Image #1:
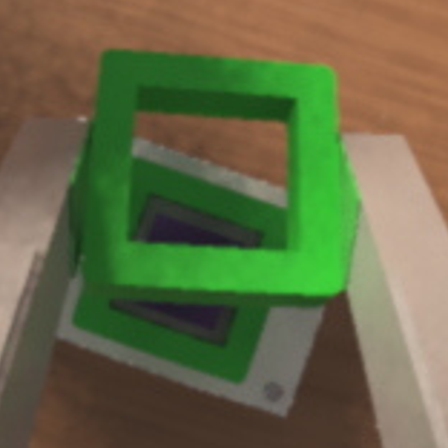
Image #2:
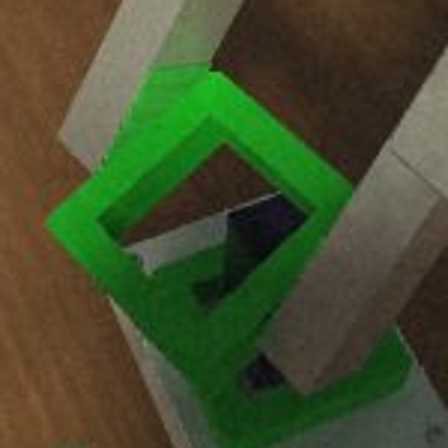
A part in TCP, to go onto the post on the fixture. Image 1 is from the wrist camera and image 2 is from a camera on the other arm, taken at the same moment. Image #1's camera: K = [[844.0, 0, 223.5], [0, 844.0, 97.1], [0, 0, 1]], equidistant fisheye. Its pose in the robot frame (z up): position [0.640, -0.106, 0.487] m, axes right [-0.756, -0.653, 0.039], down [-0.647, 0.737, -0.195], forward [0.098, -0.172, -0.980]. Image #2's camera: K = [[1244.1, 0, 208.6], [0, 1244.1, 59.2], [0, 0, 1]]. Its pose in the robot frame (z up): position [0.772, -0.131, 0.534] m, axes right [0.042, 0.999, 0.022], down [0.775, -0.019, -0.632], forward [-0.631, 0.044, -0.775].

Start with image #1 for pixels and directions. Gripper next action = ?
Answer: Tilt the part's back end 5.1° left and 15.4° down in the image, pivoting on its leading end. Roll it 16.7° clockwise, as seen from its back end. Shift the part 5 mm left and 16 mm down in the image. Then guide it straight on.
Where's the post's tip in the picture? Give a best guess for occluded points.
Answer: (185, 272)
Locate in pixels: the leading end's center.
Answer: (209, 189)
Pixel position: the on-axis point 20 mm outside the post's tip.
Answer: (184, 273)
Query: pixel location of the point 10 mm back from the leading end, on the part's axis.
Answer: (215, 170)
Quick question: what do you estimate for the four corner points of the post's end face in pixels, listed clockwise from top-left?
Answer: (156, 212), (245, 243), (214, 331), (125, 300)
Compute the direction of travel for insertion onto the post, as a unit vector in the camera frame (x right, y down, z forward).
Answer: [-0.04, 0.19, 0.98]
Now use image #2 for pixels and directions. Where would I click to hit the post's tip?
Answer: (289, 234)
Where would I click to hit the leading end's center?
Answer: (218, 239)
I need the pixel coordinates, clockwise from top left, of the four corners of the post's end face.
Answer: (227, 213), (310, 182), (353, 256), (267, 289)
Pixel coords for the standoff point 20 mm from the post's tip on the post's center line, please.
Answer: (297, 180)
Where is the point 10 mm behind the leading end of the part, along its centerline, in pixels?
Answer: (206, 218)
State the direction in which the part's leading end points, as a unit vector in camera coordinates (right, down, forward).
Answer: [0.23, 0.52, 0.82]
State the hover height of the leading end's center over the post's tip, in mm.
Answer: 11 mm
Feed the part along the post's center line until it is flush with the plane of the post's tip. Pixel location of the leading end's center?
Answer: (217, 266)
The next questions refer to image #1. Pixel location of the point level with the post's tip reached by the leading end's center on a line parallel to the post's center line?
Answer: (208, 193)
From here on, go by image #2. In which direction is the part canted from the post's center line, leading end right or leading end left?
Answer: Right
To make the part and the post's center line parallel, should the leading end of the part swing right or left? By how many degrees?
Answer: Left, 13.9°
